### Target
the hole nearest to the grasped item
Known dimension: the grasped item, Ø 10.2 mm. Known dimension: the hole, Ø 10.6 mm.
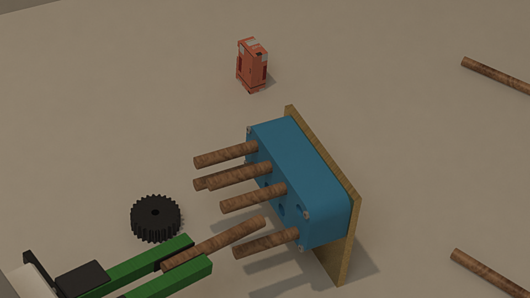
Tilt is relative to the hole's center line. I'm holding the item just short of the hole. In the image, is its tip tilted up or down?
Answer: Up
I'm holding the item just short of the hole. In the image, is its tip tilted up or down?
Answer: Up
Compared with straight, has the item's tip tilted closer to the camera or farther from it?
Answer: Farther from the camera.
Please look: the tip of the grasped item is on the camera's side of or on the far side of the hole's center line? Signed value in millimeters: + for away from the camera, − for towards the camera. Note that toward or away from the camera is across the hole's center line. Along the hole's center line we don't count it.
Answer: -2.2
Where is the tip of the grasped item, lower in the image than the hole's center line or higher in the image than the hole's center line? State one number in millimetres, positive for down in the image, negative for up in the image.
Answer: -1.9
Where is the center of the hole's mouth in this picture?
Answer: (299, 210)
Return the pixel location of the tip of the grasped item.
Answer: (261, 220)
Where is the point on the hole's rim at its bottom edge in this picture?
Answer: (301, 217)
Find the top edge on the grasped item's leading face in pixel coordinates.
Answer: (258, 214)
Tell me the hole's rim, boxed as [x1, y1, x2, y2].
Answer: [296, 204, 302, 217]
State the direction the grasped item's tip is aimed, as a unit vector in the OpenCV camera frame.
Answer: [0.78, -0.35, 0.52]
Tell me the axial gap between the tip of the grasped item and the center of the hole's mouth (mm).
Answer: 31.5 mm
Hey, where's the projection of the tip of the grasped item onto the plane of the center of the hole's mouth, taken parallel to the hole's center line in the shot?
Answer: (299, 208)
